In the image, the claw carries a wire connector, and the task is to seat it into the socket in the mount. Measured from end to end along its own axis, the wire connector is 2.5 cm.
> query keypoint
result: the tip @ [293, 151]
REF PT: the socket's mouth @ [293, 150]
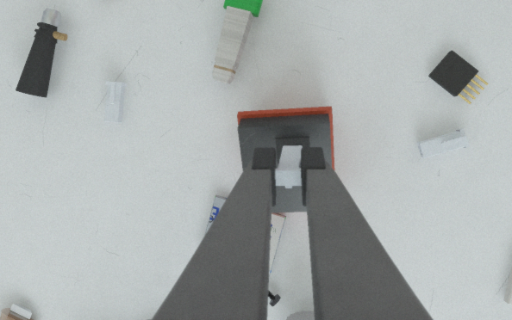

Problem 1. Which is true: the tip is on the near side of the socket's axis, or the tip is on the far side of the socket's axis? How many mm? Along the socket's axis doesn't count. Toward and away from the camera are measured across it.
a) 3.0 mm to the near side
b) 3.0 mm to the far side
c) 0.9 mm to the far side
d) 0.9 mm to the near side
a
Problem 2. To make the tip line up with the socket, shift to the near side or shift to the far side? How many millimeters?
far side, 3.0 mm
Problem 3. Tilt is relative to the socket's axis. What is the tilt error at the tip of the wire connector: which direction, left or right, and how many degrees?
Right, 3.5°
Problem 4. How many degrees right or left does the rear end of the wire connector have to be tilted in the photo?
3.5° right.
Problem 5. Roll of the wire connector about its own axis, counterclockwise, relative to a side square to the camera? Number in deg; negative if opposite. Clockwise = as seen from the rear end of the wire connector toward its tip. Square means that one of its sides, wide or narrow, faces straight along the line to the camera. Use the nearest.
13.4
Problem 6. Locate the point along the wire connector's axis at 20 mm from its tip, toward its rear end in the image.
[289, 172]
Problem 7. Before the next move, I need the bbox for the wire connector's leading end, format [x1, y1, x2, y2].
[282, 145, 303, 158]
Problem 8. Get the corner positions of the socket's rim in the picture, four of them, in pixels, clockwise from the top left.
[282, 144], [302, 144], [303, 156], [284, 157]
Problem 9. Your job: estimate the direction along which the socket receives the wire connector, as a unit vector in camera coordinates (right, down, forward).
[0.10, -0.37, 0.92]
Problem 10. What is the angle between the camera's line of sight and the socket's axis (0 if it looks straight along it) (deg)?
26.6 degrees
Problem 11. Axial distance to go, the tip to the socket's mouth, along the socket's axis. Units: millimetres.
7.0 mm
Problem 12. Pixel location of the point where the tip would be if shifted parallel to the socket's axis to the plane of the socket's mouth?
[293, 145]
